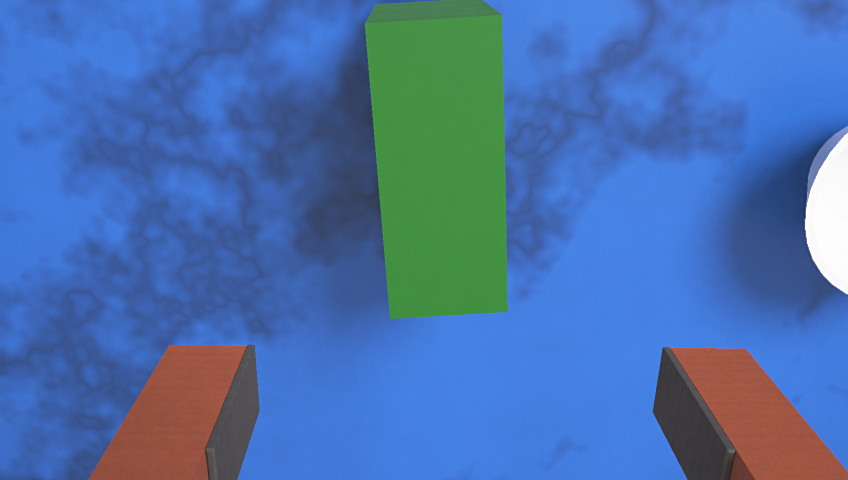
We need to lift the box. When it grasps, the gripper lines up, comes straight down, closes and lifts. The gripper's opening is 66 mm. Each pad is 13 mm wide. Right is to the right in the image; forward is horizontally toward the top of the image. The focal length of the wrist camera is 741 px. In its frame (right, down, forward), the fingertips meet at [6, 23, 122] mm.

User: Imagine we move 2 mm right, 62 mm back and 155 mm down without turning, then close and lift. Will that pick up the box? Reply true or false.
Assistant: false
